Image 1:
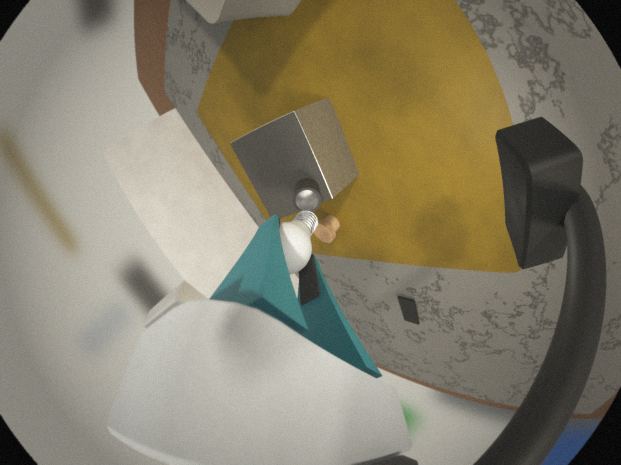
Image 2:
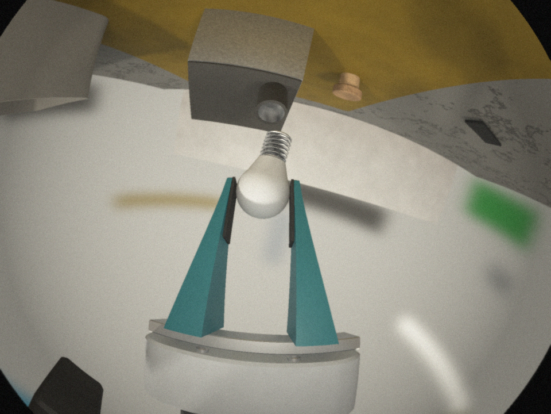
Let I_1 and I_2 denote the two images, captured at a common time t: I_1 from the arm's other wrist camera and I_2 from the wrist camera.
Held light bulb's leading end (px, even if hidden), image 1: (307, 220)
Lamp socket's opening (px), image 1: (306, 200)
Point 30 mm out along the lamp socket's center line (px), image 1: (306, 219)
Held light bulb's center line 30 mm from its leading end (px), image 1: (289, 242)
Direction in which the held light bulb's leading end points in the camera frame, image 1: [0.38, -0.49, 0.78]
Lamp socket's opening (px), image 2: (271, 112)
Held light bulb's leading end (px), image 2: (279, 136)
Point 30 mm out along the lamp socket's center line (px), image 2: (268, 145)
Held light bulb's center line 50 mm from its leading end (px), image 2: (256, 214)
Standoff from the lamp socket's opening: 18.6 mm
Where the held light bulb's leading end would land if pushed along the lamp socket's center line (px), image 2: (280, 117)
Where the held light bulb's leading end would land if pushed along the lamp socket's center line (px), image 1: (307, 208)
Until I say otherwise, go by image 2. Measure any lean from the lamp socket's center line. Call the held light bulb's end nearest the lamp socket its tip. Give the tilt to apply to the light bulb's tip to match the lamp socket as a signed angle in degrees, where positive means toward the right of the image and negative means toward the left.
-11°
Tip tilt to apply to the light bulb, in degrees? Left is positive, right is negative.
+11°
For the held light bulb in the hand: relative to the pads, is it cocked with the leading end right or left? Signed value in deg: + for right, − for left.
+13
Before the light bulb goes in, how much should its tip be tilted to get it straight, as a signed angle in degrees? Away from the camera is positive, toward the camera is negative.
+18°
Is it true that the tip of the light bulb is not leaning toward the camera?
No
